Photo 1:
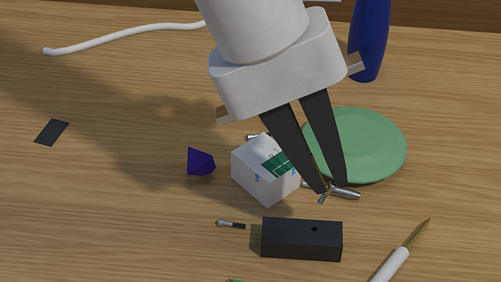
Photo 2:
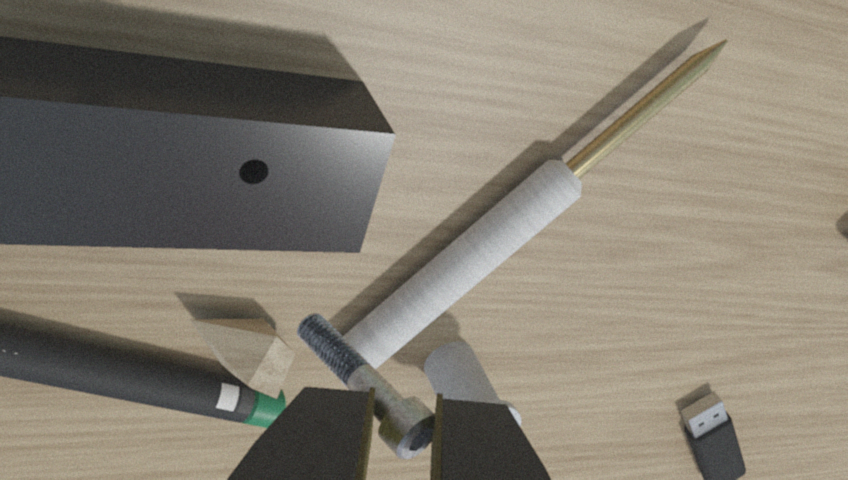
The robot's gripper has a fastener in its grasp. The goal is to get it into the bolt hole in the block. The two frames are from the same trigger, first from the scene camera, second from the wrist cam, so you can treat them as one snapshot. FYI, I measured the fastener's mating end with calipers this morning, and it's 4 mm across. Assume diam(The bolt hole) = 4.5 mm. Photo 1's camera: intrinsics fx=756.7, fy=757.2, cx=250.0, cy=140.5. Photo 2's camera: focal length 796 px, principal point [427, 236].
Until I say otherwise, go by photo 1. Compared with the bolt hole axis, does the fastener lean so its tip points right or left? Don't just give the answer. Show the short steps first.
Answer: Tip at [319, 202]
20 mm back along its center line: [332, 184]
If it were straight, that would be at [322, 183]
The difference has a component of 10.6 px right
At about 1.46 px/mm, that's 10.6 / 1.46 = 7.3 mm
Its back end leans asin(7.3 / 20) = 21° that way, so its tip points left
Final answer: Left
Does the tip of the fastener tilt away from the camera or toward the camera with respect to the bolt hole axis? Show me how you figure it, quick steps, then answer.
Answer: Tip at [319, 202]
20 mm back along its center line: [332, 184]
If it were straight, that would be at [322, 183]
The difference has a component of 1.6 px away from the camera
At about 1.07 px/mm, that's 1.6 / 1.07 = 1.5 mm
Its back end leans asin(1.5 / 20) = 4° that way, so its tip points toward the camera
Final answer: Toward
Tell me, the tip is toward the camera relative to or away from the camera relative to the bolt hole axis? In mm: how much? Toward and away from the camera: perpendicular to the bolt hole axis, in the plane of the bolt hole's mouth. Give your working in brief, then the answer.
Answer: Photo 1: tip at [319, 202], bolt hole at [313, 228]
Photo 2: tip at [309, 324], bolt hole at [253, 172]
Let g be the gap along the axis, d the offset away from photo 1's camera, and s the offset to the right in photo 1
s ≈ 1.8 mm
In photo 1 it looks 18.8 mm out along the axis: 0.63 g + 0.78 d = 18.8
In photo 2 it looks 20.2 mm out along the axis: 0.56 g - 0.72 d + 0.41 s = 20.2
Solving: g = 32.3 mm, d = -1.9 mm
Final answer: Toward, 1.9 mm
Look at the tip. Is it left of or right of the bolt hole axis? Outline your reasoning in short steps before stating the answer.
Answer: Tip at [319, 202], bolt hole at [313, 228]
Gap along the axis ≈ 32.3 mm
Pushed straight in, it lands at [316, 231]
Its miss has a component of 2.4 px right
Scale that way ≈ 1.36 px/mm
Offset = 2.4 / 1.36 = 1.8 mm
Final answer: Right
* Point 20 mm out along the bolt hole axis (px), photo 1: [316, 211]
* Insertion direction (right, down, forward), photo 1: [-0.02, 0.71, 0.71]
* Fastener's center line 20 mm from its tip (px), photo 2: [411, 430]
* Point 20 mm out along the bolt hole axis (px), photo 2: [280, 251]
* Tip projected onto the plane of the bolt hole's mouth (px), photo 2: [261, 184]
